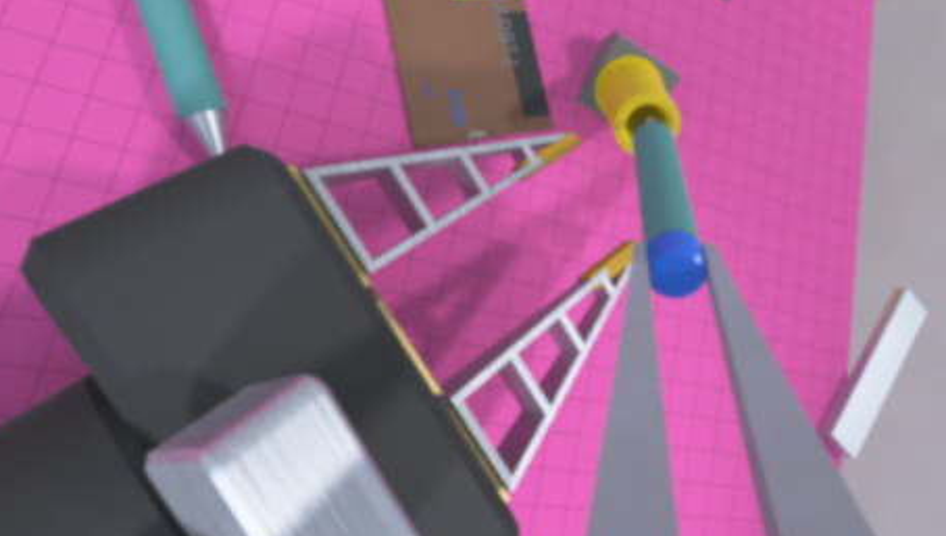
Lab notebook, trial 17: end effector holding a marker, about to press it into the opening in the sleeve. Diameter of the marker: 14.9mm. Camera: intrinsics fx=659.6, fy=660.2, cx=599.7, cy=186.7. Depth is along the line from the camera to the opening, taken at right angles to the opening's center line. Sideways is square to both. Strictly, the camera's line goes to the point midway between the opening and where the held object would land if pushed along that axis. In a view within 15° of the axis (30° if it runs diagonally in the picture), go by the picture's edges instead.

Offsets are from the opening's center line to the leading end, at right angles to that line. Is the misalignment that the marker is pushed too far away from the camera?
No

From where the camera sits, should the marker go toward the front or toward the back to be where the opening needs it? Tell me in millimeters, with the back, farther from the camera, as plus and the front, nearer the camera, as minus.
+3.2 mm

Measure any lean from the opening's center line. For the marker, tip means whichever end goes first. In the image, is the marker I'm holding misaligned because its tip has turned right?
Yes

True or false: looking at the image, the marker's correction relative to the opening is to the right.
False

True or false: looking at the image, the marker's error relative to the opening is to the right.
True
